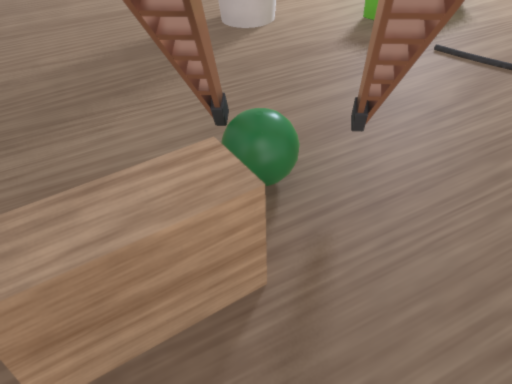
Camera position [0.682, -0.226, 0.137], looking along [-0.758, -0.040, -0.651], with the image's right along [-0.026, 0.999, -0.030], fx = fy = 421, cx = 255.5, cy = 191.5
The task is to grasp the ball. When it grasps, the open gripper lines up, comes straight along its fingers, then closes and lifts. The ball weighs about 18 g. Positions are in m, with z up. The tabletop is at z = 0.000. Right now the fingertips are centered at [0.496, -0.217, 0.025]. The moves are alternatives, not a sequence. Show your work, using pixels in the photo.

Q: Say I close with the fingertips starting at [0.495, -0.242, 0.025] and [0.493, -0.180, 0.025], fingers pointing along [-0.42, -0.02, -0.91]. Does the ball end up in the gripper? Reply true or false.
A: Open fingertips: [239, 120] and [361, 116]
Their height above the table: 0.025 m
Way in: a finger hits the ball at [237, 114].
Answer: false

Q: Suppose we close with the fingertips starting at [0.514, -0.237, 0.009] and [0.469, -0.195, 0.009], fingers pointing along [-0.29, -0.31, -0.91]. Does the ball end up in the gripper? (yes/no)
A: Open fingertips: [250, 168] and [325, 119]
Their height above the table: 0.009 m
Way in: a finger hits the ball at [260, 130].
Answer: no

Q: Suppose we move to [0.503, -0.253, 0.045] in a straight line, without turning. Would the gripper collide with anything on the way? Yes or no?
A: Path of the gripper's tip: [288, 120] to [214, 91]
Height above the table: 0.025 m to 0.045 m
Nothing is in the way.
Answer: No

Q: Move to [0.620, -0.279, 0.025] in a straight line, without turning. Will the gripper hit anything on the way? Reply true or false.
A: Path of the gripper's tip: [288, 120] to [88, 347]
Height above the table: 0.025 m to 0.025 m
After 0.073 m, a finger hits the block at [96, 180].
Answer: true
